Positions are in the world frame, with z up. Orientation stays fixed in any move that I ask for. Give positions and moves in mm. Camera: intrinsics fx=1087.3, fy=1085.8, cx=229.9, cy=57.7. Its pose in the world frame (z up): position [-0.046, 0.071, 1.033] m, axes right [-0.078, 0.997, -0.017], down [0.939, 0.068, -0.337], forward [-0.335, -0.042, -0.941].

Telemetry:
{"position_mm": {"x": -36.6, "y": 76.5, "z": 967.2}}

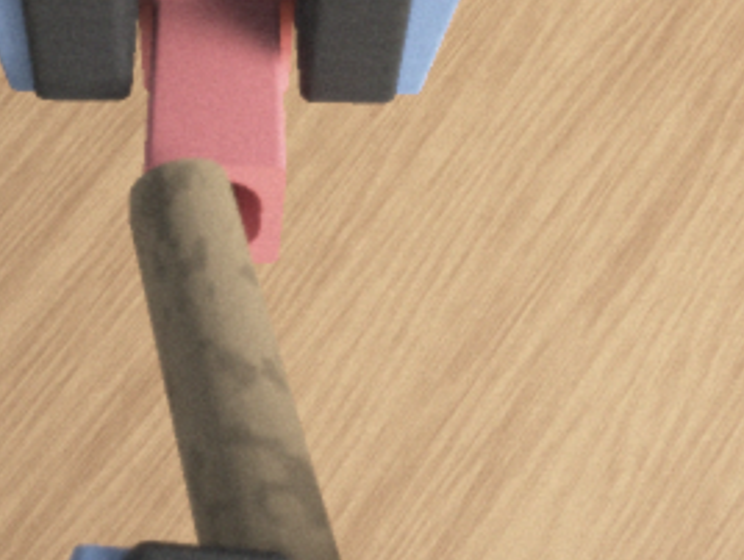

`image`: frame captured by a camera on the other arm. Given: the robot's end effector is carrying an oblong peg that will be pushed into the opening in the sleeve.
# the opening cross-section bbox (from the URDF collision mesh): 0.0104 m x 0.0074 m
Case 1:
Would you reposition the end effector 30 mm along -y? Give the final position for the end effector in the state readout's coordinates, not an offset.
{"x": -36.6, "y": 46.5, "z": 967.2}
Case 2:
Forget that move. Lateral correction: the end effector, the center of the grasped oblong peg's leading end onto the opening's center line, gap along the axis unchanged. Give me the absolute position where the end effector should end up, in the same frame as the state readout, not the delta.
{"x": -34.1, "y": 79.1, "z": 960.4}
